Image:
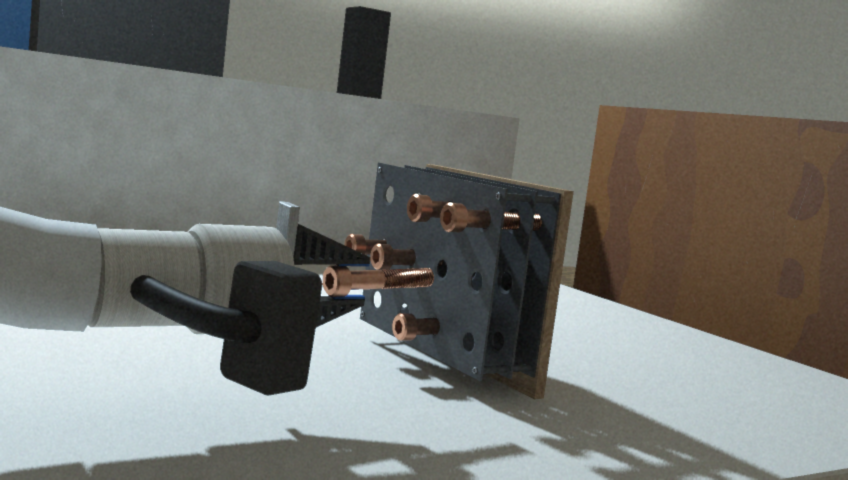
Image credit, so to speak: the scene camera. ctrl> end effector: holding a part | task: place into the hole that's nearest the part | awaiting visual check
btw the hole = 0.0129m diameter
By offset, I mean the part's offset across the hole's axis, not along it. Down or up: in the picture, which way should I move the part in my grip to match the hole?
down
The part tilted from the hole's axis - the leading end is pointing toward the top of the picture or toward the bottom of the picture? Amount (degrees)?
2.4° up
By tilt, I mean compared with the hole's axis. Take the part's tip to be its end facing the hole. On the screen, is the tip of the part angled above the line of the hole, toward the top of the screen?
Yes
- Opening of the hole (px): (475, 281)
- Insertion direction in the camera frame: [0.84, 0.03, 0.55]
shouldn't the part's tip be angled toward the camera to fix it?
yes
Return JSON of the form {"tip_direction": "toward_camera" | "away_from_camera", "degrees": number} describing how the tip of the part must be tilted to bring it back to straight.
{"tip_direction": "toward_camera", "degrees": 4.9}
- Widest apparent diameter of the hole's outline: 19 px
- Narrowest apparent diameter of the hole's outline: 12 px
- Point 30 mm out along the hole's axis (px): (438, 280)
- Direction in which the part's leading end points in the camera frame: [0.79, 0.00, 0.62]
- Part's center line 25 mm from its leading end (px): (397, 278)
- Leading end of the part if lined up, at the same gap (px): (427, 280)
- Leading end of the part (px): (428, 277)
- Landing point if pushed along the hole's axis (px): (476, 277)
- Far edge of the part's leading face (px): (423, 277)
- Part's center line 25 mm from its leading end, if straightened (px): (395, 276)
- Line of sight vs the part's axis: 51.6°
